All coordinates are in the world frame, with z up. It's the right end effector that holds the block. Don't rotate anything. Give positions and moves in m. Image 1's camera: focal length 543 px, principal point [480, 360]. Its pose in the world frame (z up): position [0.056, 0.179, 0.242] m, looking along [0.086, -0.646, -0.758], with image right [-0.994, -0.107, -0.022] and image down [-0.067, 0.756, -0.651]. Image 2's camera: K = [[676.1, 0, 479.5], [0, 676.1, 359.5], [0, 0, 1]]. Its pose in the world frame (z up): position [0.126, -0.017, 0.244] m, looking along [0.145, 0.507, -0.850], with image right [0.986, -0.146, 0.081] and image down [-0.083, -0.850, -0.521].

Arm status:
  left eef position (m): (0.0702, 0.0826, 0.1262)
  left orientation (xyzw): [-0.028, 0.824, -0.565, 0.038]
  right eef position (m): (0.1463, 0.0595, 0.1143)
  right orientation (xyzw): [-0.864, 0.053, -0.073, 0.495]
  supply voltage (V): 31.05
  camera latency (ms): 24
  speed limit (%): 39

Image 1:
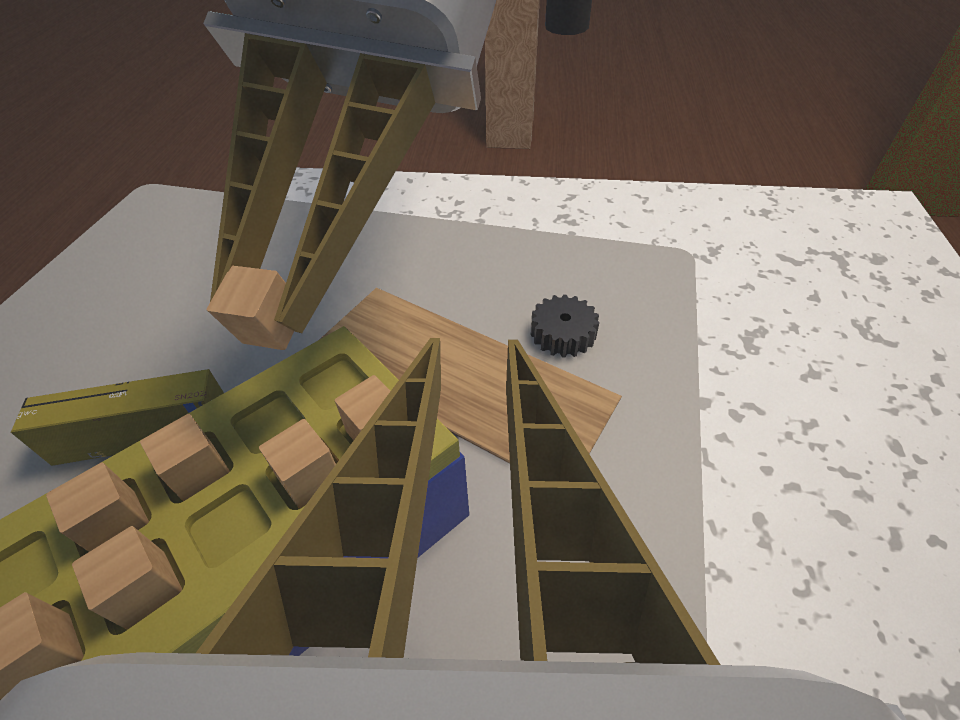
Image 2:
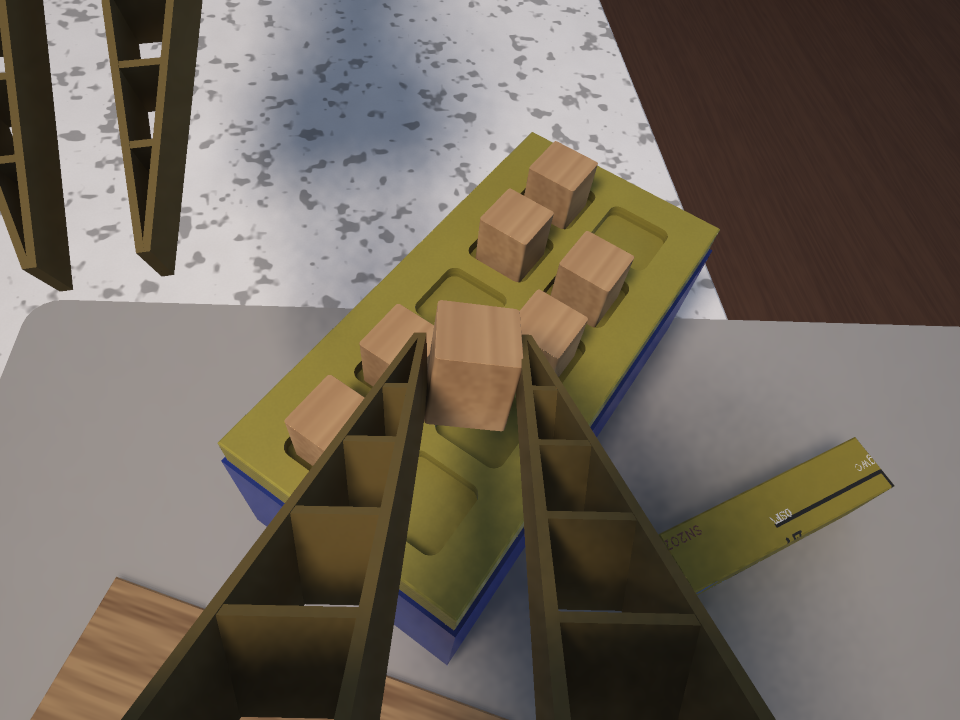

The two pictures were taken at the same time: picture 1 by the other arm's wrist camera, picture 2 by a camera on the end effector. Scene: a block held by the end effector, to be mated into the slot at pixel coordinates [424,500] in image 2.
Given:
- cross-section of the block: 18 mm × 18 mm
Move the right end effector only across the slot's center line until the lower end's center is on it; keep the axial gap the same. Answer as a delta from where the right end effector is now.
(-0.0099, -0.0088, 0.0000)
